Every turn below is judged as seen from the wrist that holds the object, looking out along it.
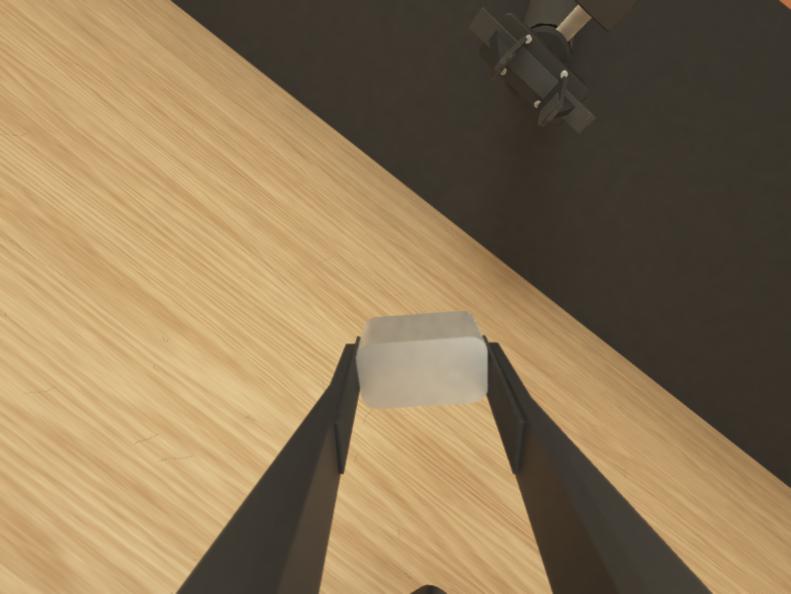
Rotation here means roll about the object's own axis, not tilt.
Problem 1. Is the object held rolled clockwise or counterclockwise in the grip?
Counterclockwise

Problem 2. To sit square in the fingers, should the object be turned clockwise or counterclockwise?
Clockwise
